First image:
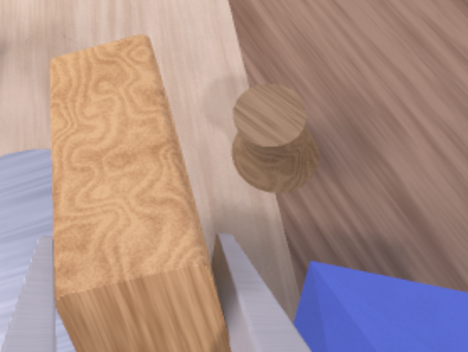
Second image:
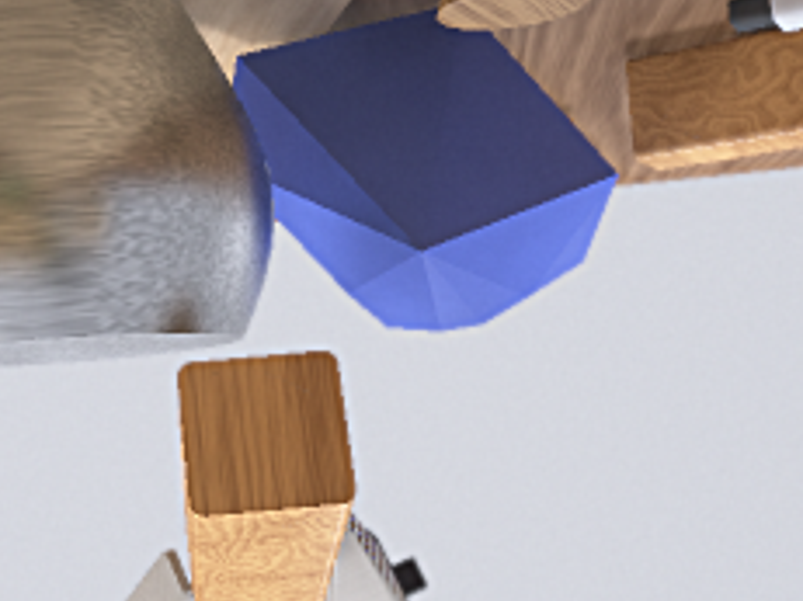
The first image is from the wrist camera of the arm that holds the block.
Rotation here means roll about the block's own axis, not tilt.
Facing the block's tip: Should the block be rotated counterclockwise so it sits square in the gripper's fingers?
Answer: yes

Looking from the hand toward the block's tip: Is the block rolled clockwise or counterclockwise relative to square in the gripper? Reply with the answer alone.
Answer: counterclockwise

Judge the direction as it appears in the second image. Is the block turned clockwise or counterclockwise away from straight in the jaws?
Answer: clockwise

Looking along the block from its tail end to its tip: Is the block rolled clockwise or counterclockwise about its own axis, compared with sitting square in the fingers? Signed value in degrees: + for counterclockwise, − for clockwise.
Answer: 18
